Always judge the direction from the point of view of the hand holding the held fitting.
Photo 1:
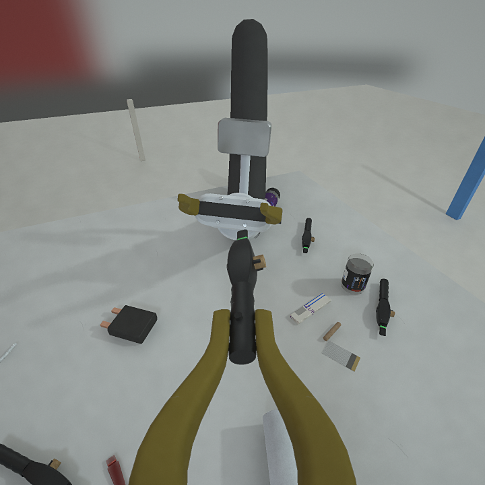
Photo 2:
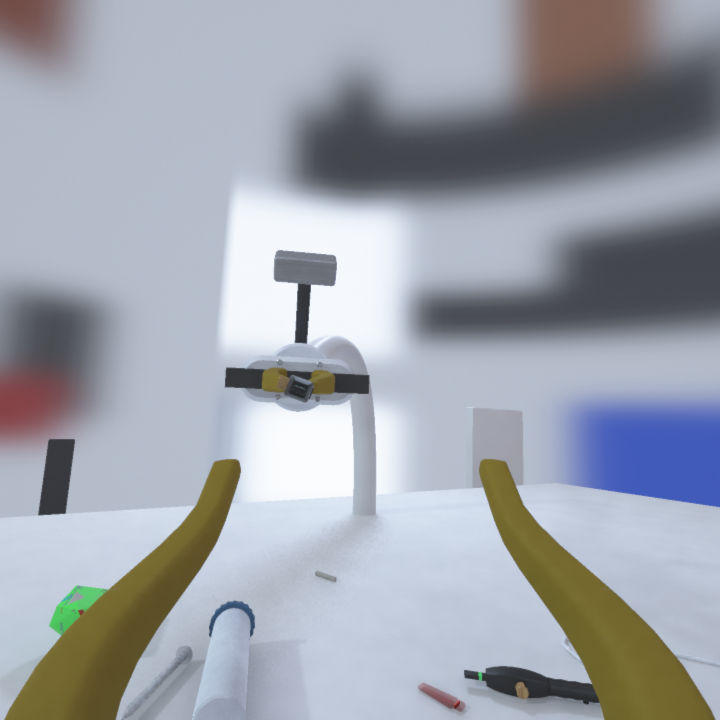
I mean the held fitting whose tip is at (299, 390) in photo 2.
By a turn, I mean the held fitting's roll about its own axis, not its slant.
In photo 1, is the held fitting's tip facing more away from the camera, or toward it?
away
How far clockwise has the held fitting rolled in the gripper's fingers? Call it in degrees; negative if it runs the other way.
-17
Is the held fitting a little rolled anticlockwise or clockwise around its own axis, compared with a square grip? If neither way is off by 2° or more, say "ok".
anticlockwise
